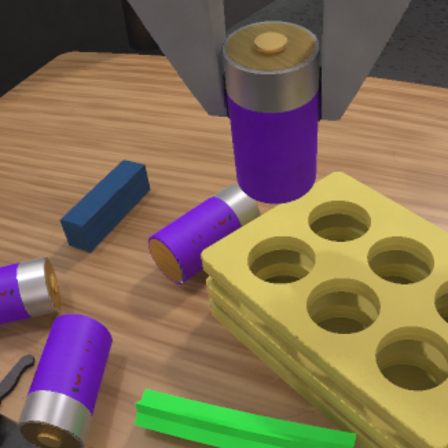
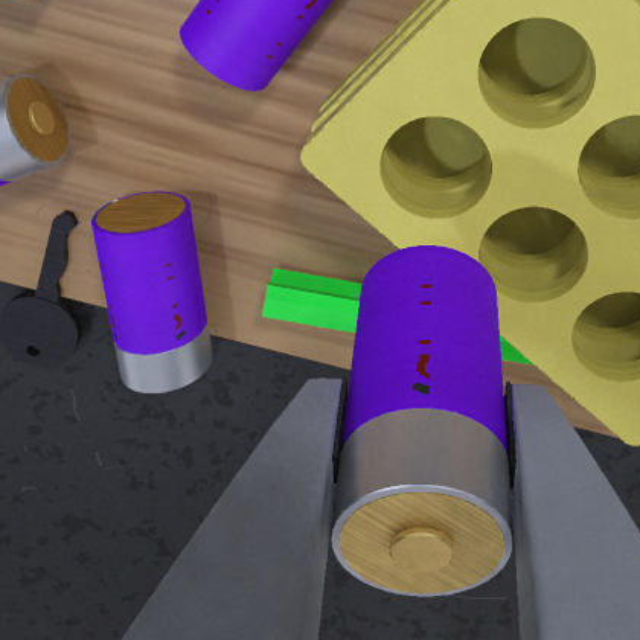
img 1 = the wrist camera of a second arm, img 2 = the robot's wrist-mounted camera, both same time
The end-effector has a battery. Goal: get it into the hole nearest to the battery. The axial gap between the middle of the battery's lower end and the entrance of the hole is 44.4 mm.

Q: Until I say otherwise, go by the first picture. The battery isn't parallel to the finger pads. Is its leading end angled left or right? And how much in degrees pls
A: 0.0°

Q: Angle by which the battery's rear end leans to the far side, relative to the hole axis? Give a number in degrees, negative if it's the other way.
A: -10.6

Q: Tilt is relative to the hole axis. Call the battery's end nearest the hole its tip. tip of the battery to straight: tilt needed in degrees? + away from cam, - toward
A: -10.6°

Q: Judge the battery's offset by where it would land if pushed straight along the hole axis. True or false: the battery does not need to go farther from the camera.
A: False

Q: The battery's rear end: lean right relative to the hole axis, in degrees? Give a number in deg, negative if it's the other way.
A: +0.4
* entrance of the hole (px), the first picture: (281, 258)
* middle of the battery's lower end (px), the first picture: (276, 174)
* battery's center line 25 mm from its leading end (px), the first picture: (273, 116)
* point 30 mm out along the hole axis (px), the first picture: (278, 197)
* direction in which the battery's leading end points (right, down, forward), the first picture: [0.05, 0.63, 0.78]
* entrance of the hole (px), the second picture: (435, 168)
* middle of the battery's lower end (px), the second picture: (428, 296)
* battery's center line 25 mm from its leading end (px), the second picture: (425, 402)
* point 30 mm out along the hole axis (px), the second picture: (430, 230)
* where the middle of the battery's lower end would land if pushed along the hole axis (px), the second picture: (437, 193)
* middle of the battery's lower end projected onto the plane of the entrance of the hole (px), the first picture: (281, 270)

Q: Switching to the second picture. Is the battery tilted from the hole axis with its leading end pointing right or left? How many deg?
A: left, 2.3°

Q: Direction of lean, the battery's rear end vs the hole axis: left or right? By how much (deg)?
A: right, 2.3°
